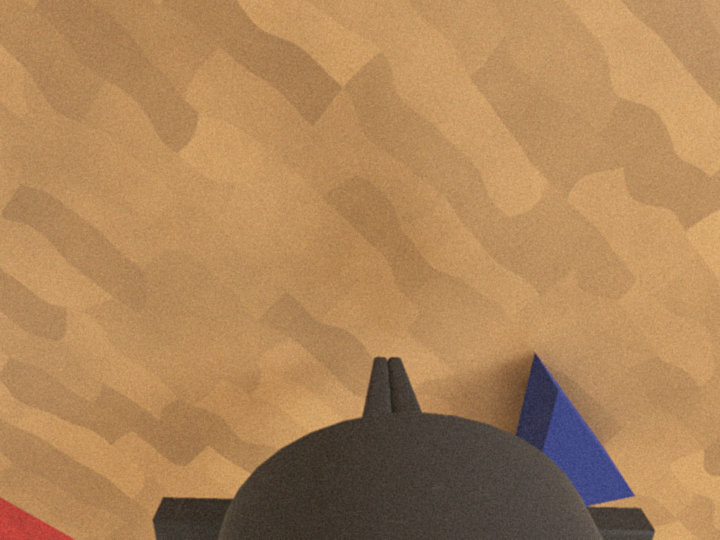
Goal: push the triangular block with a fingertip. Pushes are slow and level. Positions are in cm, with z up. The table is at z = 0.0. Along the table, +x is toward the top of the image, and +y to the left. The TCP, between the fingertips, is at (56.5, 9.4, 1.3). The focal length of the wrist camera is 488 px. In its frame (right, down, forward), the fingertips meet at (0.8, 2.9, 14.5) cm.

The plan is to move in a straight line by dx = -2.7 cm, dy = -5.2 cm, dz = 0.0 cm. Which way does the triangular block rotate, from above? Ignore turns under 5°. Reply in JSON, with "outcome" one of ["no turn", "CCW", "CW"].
{"outcome": "CW"}
